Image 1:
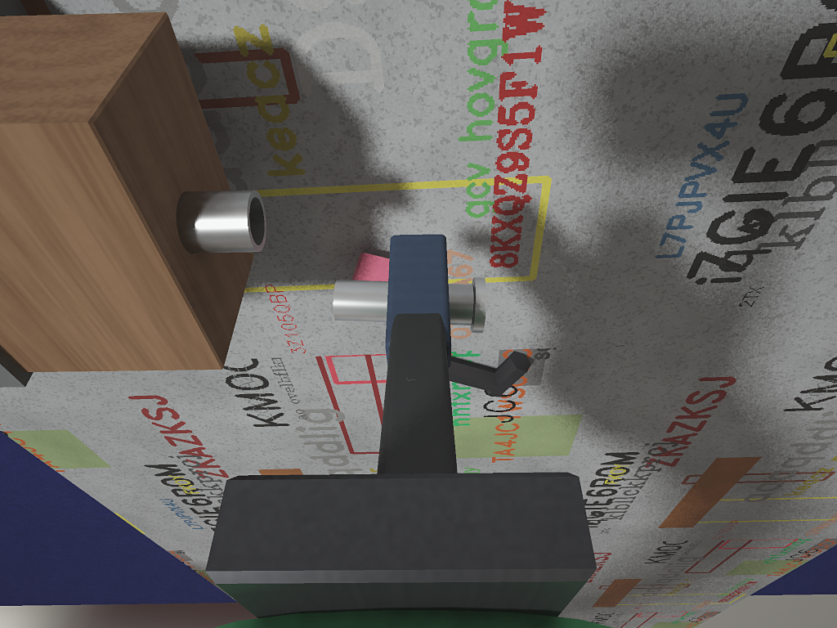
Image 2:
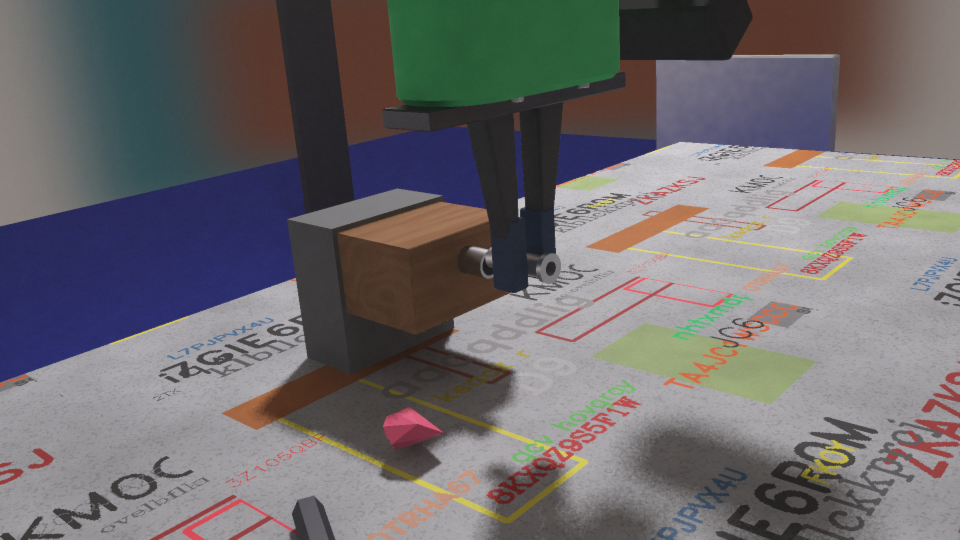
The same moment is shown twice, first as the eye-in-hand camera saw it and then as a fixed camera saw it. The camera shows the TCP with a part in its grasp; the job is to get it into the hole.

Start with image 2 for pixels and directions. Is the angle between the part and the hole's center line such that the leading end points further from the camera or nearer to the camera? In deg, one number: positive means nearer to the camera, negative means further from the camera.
-3

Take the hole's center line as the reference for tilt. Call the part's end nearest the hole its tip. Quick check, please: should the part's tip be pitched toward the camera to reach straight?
Yes

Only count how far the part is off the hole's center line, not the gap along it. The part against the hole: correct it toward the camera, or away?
away

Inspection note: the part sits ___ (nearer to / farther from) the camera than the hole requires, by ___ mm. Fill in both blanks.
Nearer to, 15.2 mm

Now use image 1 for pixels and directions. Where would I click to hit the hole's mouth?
(257, 221)

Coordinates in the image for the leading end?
(336, 300)

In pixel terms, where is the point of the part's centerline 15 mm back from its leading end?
(413, 302)

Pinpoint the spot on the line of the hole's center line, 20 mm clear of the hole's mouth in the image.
(363, 219)

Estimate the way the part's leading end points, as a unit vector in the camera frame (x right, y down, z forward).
[-1.00, -0.04, 0.00]

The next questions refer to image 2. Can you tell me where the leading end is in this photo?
(493, 257)

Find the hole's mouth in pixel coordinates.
(490, 264)

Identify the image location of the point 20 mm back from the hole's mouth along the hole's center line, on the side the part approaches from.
(528, 273)

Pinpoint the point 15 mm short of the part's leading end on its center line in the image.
(522, 263)

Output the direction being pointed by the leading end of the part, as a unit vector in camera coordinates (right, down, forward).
[-0.69, -0.15, 0.71]

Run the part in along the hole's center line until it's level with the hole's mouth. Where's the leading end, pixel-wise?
(466, 251)

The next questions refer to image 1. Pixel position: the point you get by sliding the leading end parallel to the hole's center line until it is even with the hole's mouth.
(265, 301)
